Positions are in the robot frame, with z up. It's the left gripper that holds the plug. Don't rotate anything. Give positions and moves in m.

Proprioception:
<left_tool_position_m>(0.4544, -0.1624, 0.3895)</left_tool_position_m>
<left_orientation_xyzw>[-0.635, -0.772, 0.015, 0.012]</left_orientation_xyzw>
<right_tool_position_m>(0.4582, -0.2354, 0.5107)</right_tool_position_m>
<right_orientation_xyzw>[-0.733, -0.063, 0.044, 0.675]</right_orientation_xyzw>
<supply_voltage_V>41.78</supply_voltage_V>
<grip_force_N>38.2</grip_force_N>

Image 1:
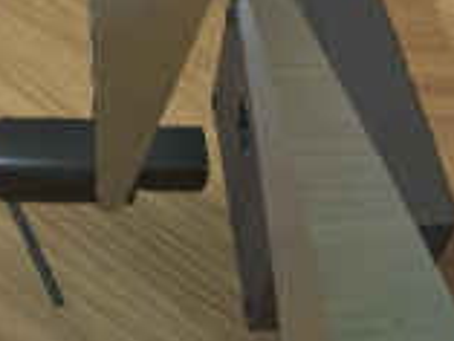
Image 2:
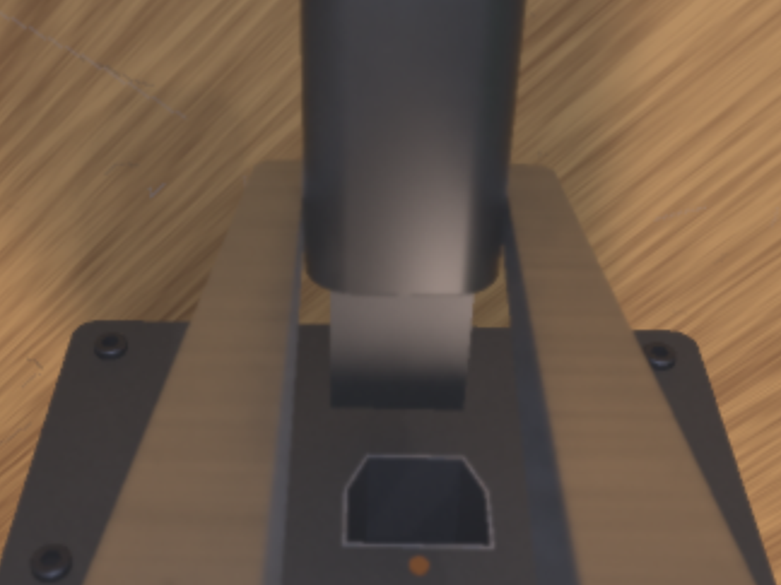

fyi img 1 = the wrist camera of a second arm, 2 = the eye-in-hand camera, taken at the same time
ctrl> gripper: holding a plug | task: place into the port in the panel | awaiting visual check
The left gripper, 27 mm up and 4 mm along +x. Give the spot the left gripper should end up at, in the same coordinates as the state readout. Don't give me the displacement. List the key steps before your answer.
Now at (0.4544, -0.1624, 0.3895)
Move by (0.0040, 0.0000, 0.0270)
x: 0.4544 + 0.0040 = 0.4584
y: -0.1624 + 0.0000 = -0.1624
z: 0.3895 + 0.0270 = 0.4165
Answer: (0.4584, -0.1624, 0.4165)
